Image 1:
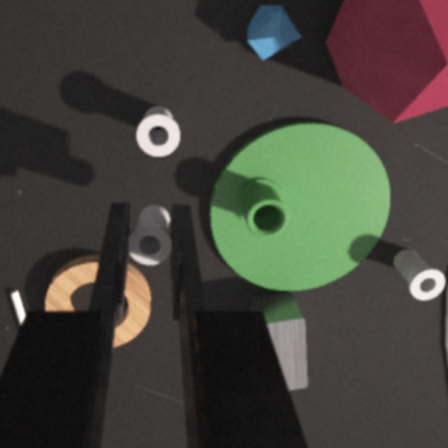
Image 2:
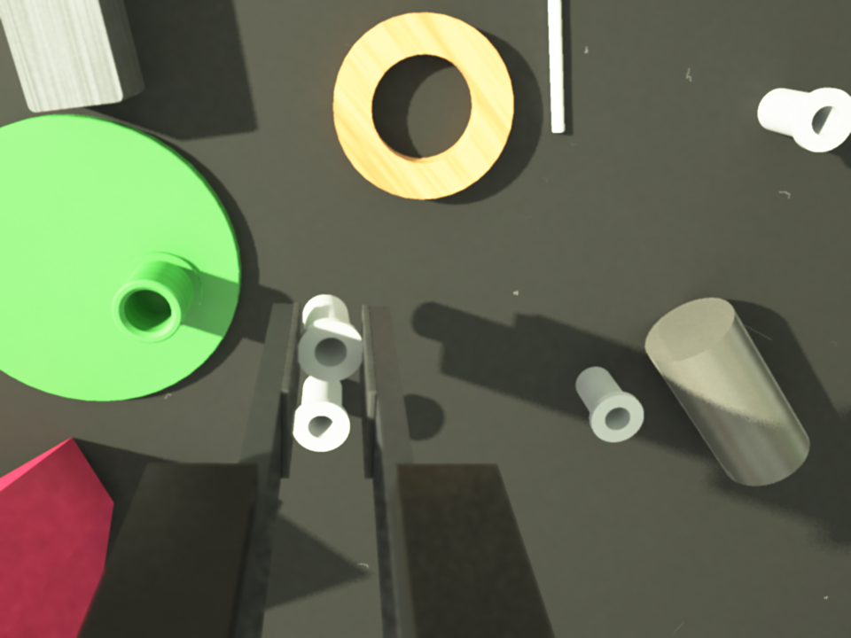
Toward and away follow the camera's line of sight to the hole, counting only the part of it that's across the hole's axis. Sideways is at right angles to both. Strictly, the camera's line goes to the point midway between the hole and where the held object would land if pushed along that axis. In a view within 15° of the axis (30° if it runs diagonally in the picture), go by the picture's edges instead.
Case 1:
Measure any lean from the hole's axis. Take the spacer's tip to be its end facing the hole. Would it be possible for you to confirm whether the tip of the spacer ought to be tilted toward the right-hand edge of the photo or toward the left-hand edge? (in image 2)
It ought to be tilted toward the right-hand edge.

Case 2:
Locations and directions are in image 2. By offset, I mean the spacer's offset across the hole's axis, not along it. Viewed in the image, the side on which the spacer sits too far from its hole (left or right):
Right

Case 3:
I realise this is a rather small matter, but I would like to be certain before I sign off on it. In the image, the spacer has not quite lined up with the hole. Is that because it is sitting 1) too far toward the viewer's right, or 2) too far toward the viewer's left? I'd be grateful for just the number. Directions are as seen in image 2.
1

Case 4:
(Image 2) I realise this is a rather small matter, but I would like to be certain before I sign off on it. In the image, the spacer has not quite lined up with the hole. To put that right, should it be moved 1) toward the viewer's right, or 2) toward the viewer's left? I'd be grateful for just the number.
2
